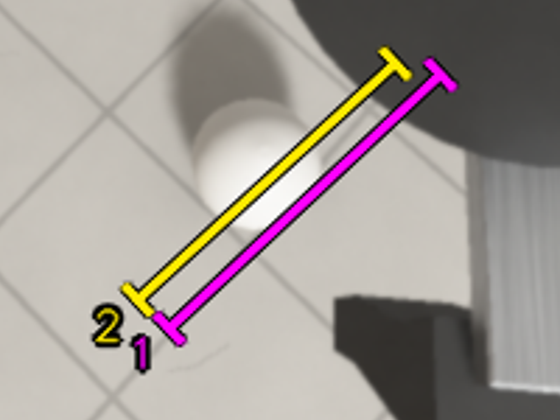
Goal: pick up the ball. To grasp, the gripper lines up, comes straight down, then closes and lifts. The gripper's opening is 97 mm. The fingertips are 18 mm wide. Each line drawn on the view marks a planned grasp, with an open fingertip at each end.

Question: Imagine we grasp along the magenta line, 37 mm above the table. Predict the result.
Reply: The fingers miss it, and close on air.
